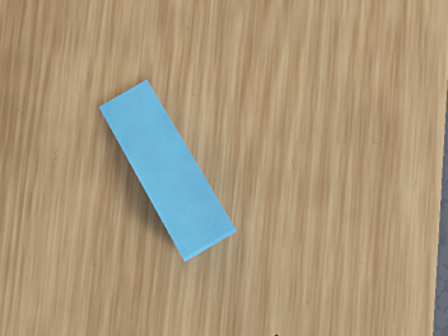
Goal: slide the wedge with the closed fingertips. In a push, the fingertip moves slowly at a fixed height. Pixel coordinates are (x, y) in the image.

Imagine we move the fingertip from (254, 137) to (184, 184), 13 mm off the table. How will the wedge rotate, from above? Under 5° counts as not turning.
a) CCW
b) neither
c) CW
b
